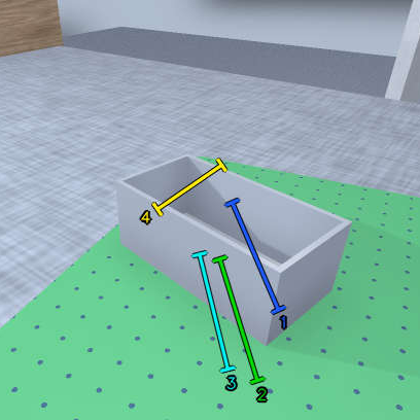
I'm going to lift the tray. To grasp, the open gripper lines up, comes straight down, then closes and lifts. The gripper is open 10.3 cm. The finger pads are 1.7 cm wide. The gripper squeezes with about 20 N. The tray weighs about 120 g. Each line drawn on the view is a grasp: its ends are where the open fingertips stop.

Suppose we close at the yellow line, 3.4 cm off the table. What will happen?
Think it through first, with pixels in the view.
Open fingertips: (157, 209) and (221, 165)
Way in: clear.
The fingers overlap it by 2.5 cm from their tips.
Width at the pads: 1.2 cm
Once gripped, the pads press on it head-on.
Weight: about 120 g
Center of mass: (219, 241), 7.5 cm horizontally from the middle of where it's gripped
The pads can hold that.
Answer: It's held firmly, and lifts cleanly.
